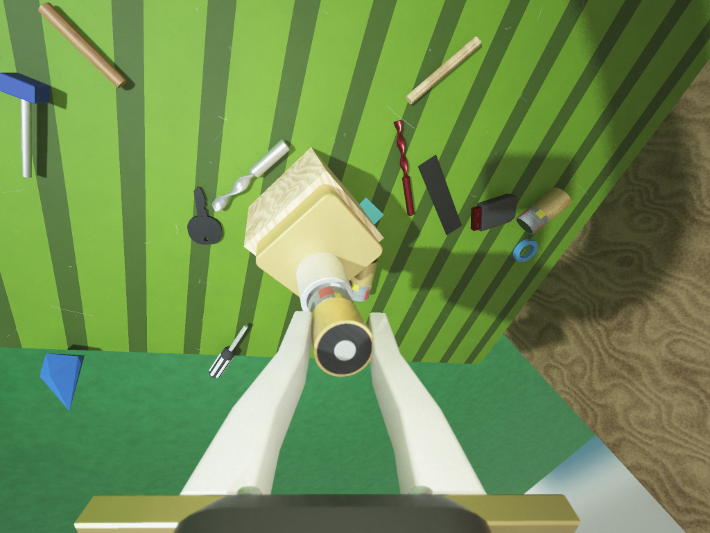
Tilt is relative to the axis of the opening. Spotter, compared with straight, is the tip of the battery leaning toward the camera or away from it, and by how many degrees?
Away from the camera, 19.4°
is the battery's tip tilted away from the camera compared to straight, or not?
yes
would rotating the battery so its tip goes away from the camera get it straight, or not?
no
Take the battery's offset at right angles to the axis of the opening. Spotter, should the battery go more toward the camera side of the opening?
No
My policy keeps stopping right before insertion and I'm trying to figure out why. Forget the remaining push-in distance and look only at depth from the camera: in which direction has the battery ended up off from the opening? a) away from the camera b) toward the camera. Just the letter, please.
b
